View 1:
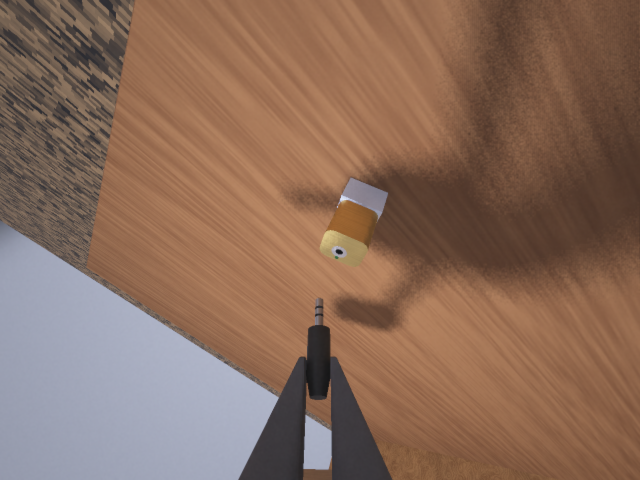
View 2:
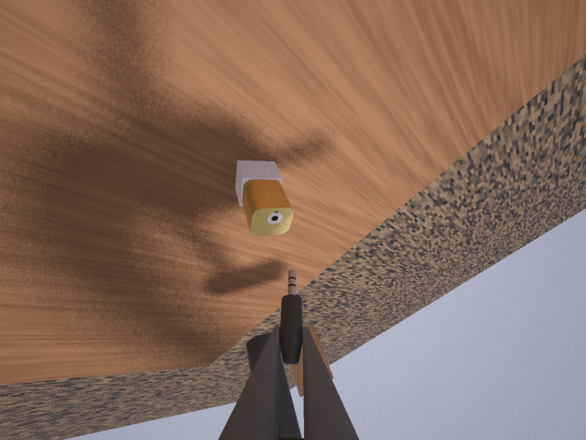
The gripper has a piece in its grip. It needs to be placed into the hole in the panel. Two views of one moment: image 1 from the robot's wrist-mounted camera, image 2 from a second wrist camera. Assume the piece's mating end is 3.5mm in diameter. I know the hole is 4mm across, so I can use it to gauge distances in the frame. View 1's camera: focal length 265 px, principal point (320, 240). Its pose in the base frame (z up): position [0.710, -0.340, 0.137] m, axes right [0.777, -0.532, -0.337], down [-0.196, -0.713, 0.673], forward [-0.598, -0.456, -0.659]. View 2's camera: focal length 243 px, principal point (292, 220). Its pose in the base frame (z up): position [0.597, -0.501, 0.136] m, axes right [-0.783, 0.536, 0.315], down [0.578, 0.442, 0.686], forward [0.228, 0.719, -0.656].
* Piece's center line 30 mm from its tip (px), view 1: (318, 373)
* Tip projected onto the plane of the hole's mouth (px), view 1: (340, 247)
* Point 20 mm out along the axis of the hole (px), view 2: (285, 246)
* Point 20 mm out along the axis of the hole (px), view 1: (326, 281)
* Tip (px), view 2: (292, 270)
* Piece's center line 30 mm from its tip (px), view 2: (291, 339)
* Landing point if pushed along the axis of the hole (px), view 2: (274, 222)
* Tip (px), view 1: (319, 299)
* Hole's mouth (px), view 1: (339, 251)
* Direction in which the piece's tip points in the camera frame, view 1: [0.01, -0.72, 0.70]

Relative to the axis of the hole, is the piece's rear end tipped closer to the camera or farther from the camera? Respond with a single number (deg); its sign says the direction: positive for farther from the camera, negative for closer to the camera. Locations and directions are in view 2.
-4

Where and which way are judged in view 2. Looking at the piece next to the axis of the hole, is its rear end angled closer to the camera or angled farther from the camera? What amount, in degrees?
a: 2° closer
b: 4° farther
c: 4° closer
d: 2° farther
c
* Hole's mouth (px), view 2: (274, 218)
